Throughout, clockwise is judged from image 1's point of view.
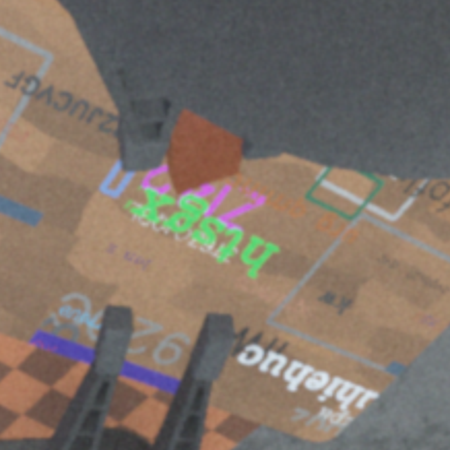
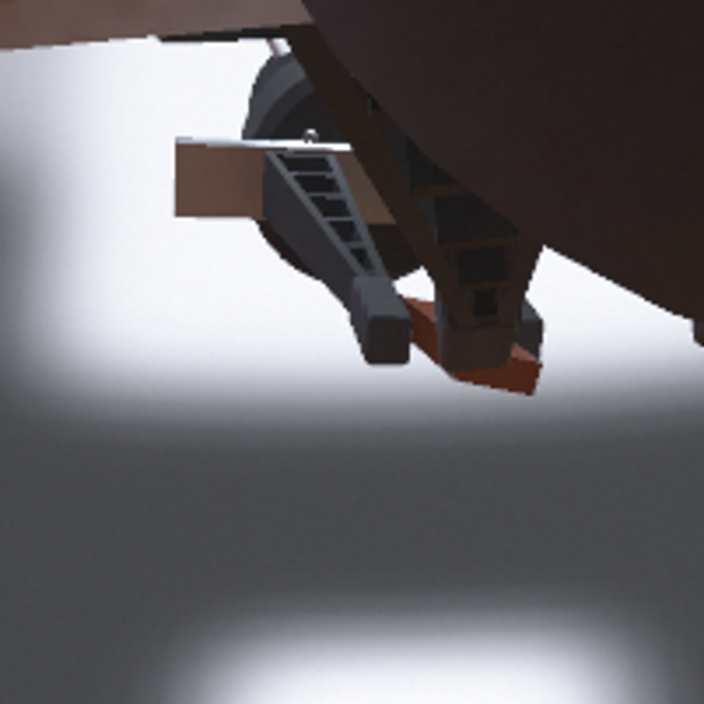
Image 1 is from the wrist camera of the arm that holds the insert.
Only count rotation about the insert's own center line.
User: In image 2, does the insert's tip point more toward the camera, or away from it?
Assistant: Toward
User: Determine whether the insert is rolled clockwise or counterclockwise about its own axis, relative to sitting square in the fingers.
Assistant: Counterclockwise
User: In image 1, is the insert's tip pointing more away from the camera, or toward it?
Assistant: Away
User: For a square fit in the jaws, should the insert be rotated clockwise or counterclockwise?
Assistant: Clockwise
